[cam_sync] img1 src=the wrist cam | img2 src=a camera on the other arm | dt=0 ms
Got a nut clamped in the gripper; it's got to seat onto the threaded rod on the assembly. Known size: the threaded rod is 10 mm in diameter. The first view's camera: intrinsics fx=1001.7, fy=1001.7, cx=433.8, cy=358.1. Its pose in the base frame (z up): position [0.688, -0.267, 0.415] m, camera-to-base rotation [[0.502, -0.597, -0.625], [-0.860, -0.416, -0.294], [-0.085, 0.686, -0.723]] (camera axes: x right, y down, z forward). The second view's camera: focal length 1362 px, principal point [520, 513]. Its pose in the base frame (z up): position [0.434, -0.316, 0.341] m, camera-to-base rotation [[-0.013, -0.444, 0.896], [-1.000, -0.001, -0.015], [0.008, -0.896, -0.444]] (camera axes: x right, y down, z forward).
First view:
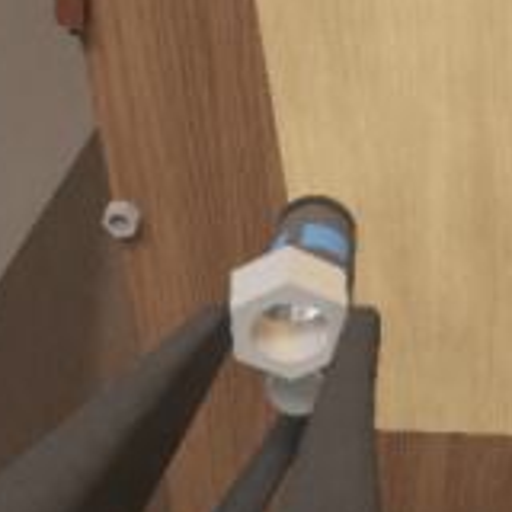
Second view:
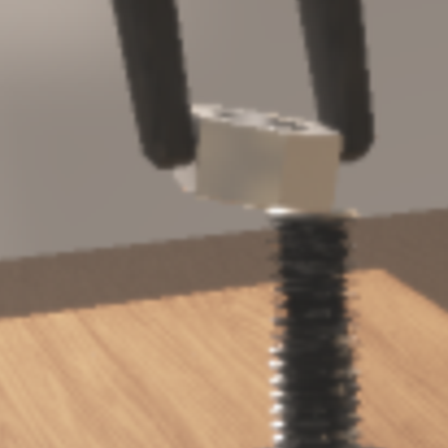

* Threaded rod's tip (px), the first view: [296, 390]
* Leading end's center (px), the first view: [289, 294]
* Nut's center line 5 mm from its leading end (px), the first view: [290, 316]
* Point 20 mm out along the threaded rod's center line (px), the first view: [286, 466]
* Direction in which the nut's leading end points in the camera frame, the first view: [-0.12, -0.68, 0.72]
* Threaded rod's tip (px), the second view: [311, 211]
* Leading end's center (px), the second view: [252, 196]
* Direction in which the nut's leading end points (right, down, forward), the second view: [-0.18, 0.92, 0.34]
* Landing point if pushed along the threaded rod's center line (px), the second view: [253, 214]
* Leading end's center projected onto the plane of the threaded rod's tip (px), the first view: [290, 288]
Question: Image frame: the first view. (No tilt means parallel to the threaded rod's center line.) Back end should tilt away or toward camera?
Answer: toward
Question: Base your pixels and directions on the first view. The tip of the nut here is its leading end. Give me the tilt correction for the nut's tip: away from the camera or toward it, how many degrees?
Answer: Away from the camera, 12°
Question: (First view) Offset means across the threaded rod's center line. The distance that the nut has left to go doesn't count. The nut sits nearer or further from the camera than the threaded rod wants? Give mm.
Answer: Nearer, 17.8 mm.
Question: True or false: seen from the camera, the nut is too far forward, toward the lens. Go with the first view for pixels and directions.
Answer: True
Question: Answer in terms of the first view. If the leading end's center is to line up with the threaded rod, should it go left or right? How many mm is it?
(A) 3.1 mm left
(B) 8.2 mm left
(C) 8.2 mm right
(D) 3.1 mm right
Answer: D
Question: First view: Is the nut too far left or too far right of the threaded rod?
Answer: left
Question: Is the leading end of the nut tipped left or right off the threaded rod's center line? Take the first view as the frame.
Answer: Left
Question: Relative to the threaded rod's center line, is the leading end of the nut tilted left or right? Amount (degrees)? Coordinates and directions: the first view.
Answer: Left, 6°
